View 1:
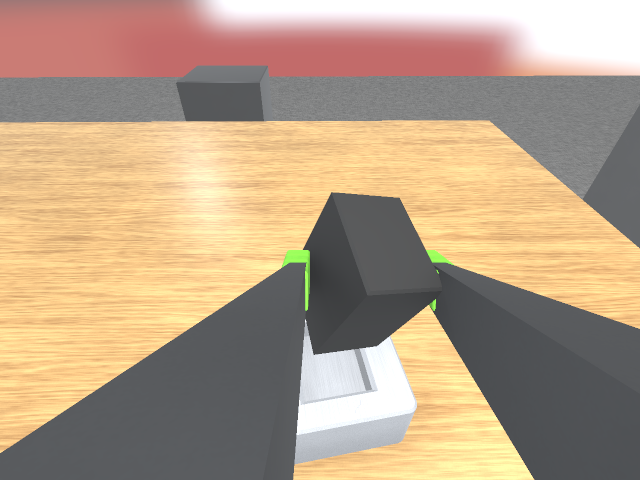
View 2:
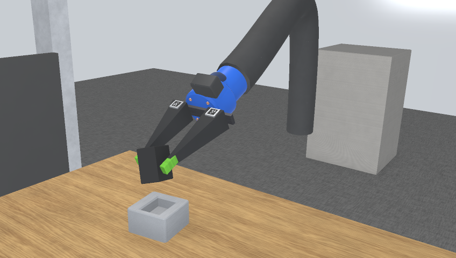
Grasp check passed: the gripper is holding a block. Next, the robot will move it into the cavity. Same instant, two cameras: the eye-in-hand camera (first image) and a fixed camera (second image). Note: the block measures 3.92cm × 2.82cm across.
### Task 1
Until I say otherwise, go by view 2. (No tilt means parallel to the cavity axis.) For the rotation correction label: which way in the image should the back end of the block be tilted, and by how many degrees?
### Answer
Right, 5.9°
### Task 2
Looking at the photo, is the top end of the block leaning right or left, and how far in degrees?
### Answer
Left, 5.9°
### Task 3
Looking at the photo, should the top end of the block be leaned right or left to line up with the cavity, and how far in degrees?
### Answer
Right, 5.9°
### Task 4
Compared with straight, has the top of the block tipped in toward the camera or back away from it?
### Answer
It has tipped 21.2 degrees back away from the camera.
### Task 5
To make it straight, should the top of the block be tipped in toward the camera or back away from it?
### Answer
It should be tipped 21.2 degrees in toward the camera.
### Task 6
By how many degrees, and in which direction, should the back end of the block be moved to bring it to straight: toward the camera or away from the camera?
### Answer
21.2°, toward the camera
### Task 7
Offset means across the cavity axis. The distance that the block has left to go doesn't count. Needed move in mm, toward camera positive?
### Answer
0.9 mm
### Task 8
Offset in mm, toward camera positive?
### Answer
-0.9 mm
